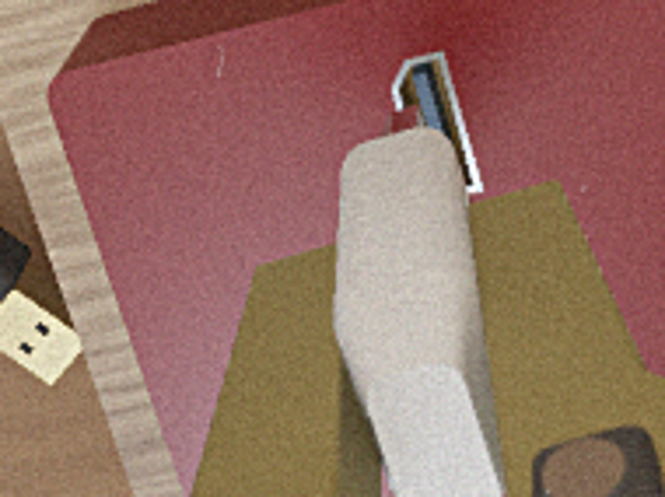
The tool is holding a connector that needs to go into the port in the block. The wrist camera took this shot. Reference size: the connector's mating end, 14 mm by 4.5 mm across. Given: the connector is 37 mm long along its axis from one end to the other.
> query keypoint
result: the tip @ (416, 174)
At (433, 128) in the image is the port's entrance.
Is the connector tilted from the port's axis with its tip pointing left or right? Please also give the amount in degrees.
left, 2°

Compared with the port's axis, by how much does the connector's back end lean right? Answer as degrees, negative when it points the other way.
2

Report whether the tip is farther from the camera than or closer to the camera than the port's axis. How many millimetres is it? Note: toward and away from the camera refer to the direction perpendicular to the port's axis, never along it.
farther, 2 mm

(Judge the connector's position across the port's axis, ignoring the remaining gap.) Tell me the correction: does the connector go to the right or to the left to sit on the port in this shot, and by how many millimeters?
To the right, 2 millimeters

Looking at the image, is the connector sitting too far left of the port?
Yes
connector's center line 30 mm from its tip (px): (429, 376)
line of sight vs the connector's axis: 28°
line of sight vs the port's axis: 26°
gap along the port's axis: 6 mm
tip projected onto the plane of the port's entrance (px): (416, 144)
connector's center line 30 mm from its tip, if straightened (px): (414, 379)
